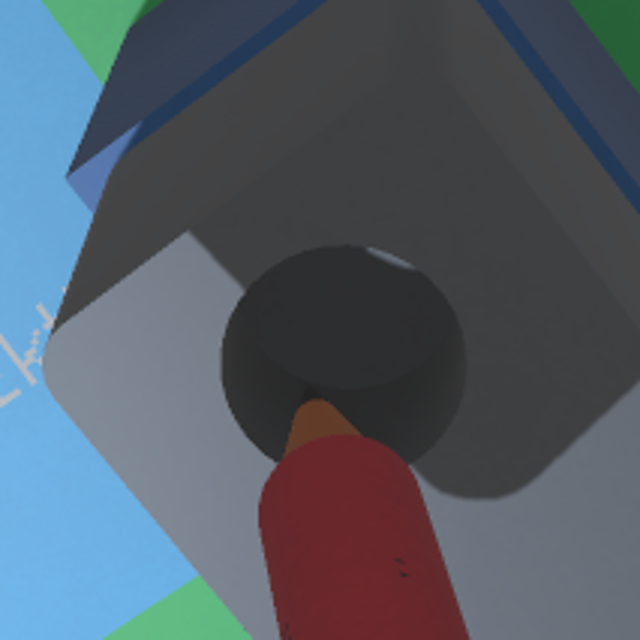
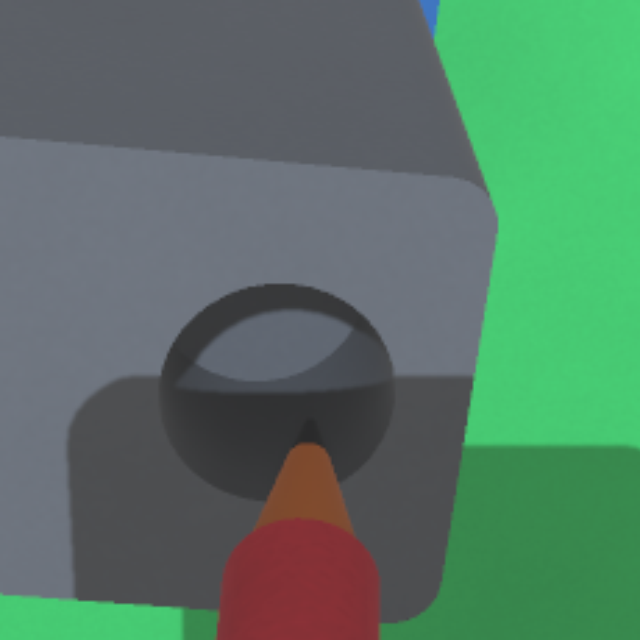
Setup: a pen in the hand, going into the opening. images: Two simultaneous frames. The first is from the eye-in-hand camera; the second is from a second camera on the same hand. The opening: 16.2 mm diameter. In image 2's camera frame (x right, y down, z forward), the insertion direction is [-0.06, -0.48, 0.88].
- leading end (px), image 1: [309, 394]
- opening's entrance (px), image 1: [343, 365]
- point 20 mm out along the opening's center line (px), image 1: [338, 461]
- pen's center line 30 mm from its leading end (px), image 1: [356, 572]
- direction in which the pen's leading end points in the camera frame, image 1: [-0.13, -0.31, 0.94]
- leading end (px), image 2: [310, 424]
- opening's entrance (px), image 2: [277, 394]
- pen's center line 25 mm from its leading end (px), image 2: [298, 622]
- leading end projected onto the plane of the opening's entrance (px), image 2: [302, 378]
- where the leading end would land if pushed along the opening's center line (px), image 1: [312, 359]

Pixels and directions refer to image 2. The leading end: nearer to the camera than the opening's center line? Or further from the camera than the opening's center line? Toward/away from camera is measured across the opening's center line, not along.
nearer

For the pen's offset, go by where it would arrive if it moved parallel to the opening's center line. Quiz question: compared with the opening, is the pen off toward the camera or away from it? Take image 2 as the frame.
Toward it

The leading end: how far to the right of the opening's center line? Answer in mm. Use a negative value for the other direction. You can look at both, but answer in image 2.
1.9

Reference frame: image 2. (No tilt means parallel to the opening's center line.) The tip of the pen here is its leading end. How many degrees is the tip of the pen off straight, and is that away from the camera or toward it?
2°, toward the camera

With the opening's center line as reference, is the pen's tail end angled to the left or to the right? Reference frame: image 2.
left

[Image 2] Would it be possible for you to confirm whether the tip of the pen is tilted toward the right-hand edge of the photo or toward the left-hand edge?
It is tilted toward the right-hand edge.
